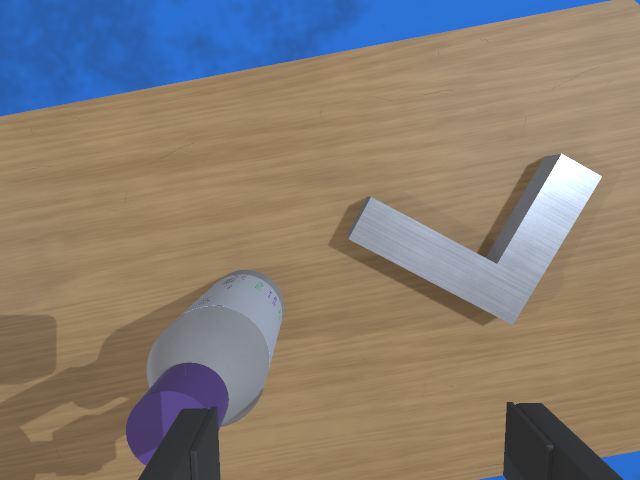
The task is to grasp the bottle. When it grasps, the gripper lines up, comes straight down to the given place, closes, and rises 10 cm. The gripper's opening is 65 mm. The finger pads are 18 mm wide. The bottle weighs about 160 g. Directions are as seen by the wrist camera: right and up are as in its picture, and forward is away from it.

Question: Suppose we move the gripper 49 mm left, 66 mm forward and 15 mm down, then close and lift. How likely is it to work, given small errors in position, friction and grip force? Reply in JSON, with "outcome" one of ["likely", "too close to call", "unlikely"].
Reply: {"outcome": "likely"}

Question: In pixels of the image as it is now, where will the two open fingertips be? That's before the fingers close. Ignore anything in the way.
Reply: (137, 395) and (301, 392)

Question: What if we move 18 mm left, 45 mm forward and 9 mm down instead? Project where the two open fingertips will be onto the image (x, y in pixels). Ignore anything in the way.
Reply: (200, 401) and (390, 398)

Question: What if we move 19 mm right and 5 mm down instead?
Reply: (302, 467) and (587, 462)
